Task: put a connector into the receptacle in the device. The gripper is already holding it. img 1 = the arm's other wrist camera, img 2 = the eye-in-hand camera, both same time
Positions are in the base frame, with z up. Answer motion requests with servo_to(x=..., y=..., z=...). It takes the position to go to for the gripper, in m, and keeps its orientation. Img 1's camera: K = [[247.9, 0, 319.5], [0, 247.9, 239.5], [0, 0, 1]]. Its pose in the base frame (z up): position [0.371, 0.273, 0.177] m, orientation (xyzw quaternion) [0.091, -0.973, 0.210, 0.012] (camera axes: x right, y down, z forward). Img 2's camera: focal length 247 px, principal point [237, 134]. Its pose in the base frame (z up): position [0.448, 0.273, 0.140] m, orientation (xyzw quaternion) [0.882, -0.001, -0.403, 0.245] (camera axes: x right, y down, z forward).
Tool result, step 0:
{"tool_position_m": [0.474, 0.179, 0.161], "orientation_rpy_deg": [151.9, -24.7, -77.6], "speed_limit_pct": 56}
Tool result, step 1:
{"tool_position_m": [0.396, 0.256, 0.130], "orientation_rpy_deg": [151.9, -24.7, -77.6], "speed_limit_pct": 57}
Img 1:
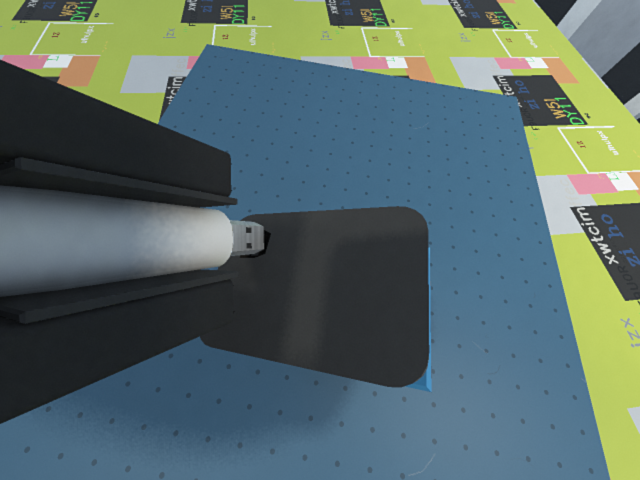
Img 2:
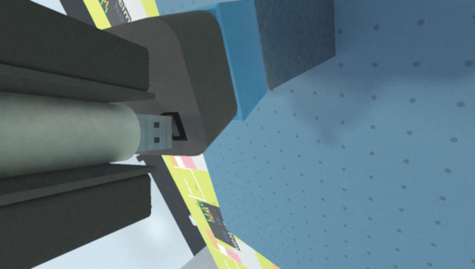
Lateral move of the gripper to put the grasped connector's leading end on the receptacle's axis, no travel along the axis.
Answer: servo_to(x=0.397, y=0.256, z=0.130)
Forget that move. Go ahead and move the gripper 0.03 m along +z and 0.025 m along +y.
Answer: servo_to(x=0.396, y=0.281, z=0.160)
